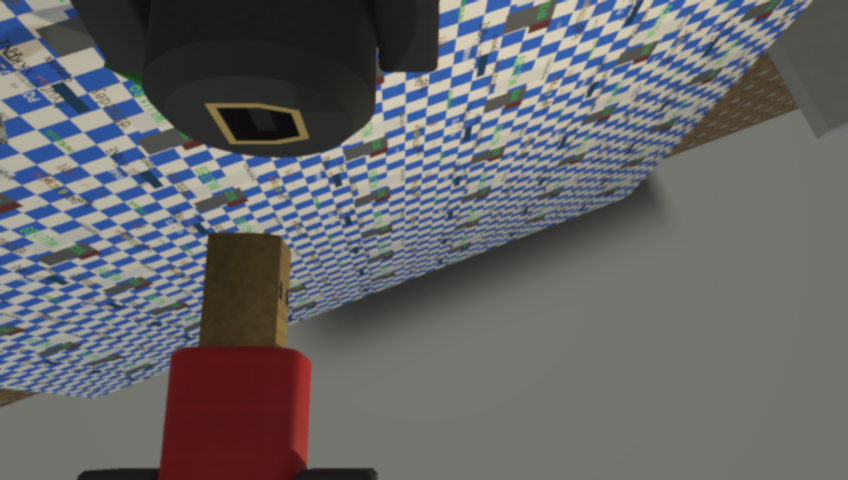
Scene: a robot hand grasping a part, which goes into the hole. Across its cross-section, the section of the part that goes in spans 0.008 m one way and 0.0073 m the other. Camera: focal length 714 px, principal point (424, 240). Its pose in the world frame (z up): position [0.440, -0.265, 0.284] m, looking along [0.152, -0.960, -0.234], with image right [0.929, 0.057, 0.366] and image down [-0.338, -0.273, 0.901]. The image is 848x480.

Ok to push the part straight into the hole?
Yes. It's lined up and straight, so slide it straight in.
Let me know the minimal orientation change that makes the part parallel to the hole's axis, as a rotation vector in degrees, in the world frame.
[0, 0, 0]
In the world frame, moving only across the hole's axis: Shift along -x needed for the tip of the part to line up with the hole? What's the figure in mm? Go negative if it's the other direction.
0.0
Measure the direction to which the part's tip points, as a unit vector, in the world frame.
[0.37, -0.01, -0.93]
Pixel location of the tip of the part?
(253, 242)
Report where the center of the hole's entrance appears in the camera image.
(261, 124)
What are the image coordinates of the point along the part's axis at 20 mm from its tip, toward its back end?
(239, 434)
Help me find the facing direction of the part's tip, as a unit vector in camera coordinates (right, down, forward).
[0.00, -0.96, 0.28]
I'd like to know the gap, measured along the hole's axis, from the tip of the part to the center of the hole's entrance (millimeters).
13.9 mm
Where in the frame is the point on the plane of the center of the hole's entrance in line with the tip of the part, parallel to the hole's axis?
(261, 124)
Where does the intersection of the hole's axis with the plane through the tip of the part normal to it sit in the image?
(253, 242)
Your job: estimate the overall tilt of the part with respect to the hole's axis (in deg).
0 deg
